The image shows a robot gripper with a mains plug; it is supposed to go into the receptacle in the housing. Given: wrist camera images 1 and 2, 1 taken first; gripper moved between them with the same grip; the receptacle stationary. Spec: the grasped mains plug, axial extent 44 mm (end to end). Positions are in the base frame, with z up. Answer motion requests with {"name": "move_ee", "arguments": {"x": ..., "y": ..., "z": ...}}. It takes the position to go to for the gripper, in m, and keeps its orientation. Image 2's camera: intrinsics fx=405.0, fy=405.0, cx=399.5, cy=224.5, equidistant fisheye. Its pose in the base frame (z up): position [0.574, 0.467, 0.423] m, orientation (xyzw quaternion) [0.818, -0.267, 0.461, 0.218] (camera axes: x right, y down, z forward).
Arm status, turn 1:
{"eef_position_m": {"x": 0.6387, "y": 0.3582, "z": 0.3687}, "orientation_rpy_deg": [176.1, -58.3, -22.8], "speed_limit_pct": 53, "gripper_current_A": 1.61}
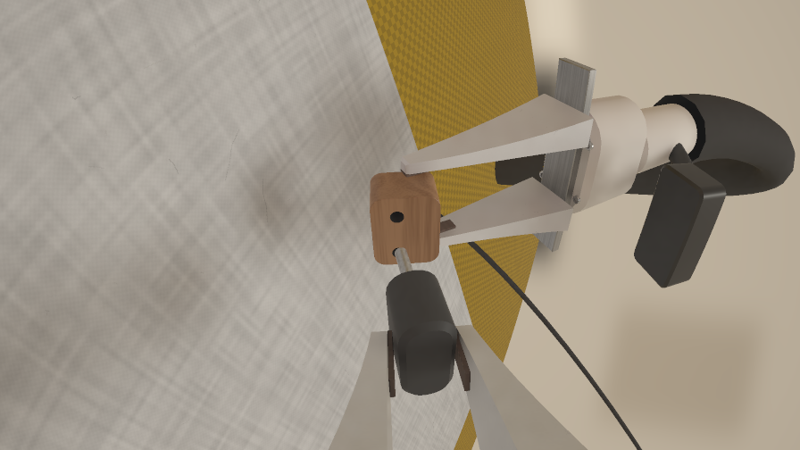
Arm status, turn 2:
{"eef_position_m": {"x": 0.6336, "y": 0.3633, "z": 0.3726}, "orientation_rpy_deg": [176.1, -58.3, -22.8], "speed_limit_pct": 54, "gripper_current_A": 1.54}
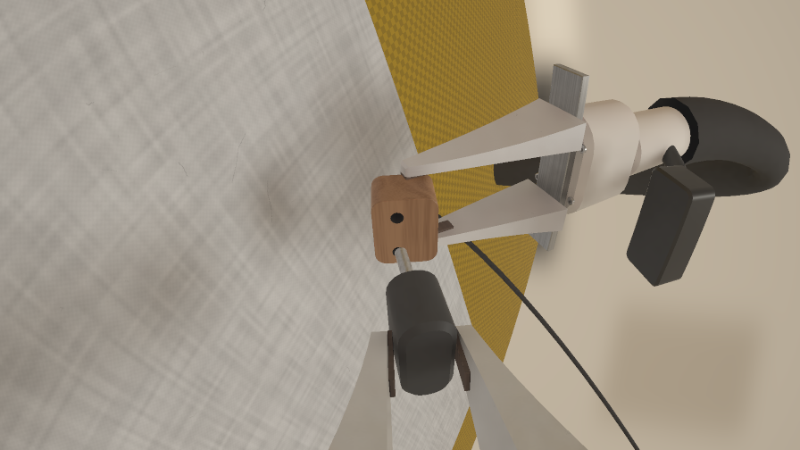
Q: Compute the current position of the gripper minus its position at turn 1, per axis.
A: {"x": -0.0051, "y": 0.0051, "z": 0.0039}
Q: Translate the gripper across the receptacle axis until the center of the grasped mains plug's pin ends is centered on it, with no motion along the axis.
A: {"name": "move_ee", "arguments": {"x": 0.6329, "y": 0.3565, "z": 0.3713}}
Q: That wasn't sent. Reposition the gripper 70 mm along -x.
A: {"name": "move_ee", "arguments": {"x": 0.5636, "y": 0.3633, "z": 0.3726}}
